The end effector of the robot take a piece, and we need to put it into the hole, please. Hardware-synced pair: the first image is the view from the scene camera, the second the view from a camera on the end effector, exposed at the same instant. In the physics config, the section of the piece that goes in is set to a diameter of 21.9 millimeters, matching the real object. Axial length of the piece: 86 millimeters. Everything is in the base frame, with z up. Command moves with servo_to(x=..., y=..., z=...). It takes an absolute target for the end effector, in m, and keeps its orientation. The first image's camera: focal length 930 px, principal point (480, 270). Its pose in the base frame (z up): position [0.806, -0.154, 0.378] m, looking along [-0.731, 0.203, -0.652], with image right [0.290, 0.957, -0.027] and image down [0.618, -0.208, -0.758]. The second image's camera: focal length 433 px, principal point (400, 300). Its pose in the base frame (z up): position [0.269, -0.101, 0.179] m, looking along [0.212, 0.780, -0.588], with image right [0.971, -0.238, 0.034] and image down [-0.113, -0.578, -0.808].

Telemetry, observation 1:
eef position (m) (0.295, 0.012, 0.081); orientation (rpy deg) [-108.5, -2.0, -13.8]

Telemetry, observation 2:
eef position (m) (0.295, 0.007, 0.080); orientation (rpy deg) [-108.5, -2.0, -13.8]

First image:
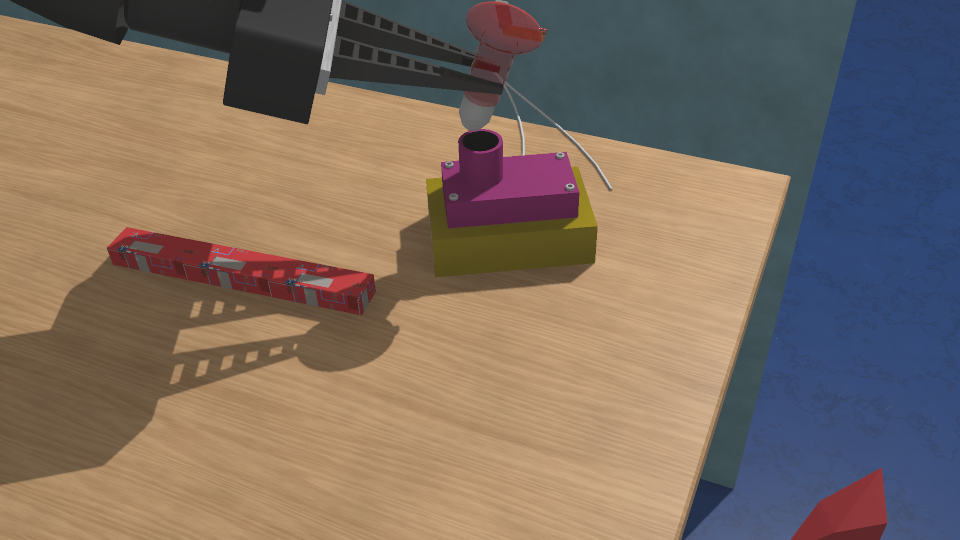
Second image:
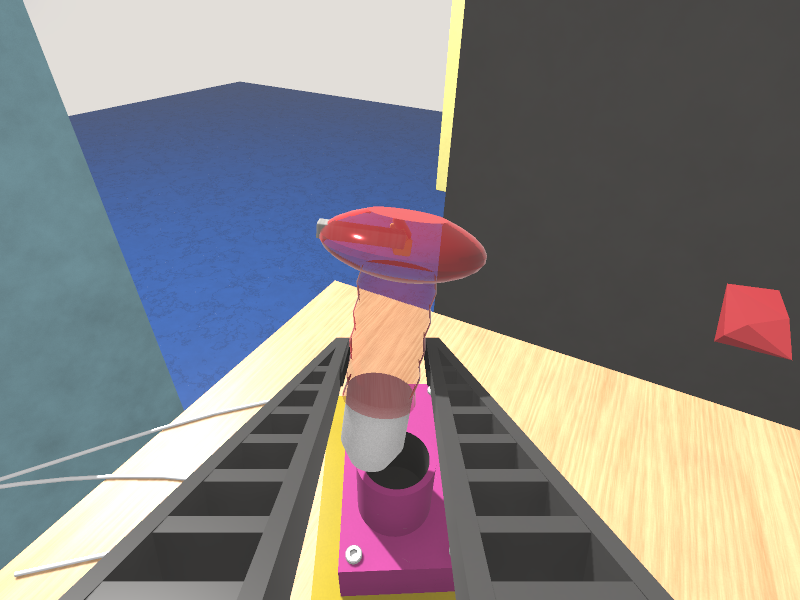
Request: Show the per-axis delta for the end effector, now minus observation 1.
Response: (0.000, -0.005, -0.001)

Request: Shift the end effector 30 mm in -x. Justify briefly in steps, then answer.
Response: Now at (0.295, 0.007, 0.080)
Move by (-0.030, 0.000, 0.000)
x: 0.295 - 0.030 = 0.265
y: 0.007 + 0.000 = 0.007
z: 0.080 + 0.000 = 0.080
Answer: servo_to(x=0.265, y=0.007, z=0.080)

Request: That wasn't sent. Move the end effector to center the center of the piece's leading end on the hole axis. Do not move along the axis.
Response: servo_to(x=0.306, y=0.010, z=0.080)

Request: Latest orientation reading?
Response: [-108.5, -2.0, -13.8]
